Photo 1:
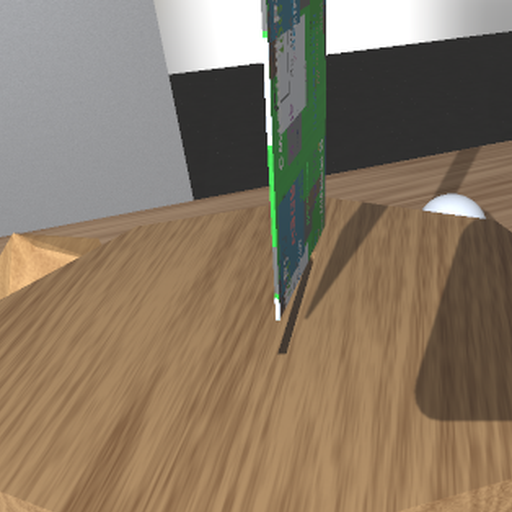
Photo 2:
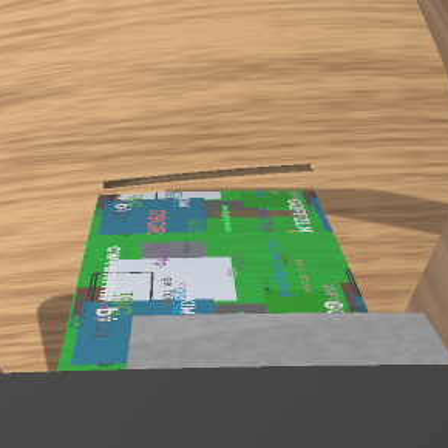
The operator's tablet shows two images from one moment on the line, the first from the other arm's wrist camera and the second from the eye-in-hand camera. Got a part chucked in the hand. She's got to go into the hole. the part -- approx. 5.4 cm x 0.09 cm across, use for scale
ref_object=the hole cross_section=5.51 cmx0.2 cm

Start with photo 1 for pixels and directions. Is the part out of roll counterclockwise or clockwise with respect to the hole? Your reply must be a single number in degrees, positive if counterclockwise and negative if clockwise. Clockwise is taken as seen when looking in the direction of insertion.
-4
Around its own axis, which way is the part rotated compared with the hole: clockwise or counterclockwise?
Clockwise
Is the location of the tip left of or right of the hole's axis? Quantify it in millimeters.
Right, 2.1 mm
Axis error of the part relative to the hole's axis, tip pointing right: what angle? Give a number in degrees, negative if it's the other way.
-5
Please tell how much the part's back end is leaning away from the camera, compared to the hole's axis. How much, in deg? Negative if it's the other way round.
-1
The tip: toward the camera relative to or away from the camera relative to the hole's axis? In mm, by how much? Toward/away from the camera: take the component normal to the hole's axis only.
Toward, 1.5 mm
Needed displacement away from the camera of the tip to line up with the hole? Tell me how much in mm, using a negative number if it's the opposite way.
+1.5
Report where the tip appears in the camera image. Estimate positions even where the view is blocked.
[303, 267]
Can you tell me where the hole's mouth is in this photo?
[299, 296]
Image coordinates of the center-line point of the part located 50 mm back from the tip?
[299, 46]
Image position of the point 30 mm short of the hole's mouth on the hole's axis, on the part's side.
[285, 181]
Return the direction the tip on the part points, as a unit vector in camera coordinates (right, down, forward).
[-0.05, 0.81, 0.59]
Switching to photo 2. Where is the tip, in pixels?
[206, 192]
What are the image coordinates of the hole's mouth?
[208, 174]
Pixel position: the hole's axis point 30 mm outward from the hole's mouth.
[214, 209]
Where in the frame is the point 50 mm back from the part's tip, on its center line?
[217, 288]
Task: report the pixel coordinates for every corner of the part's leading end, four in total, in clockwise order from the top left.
[104, 194], [308, 190], [308, 194], [104, 197]
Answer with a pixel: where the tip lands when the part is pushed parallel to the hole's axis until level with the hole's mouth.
[205, 183]
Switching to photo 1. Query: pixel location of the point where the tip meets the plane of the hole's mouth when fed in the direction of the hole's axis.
[307, 298]
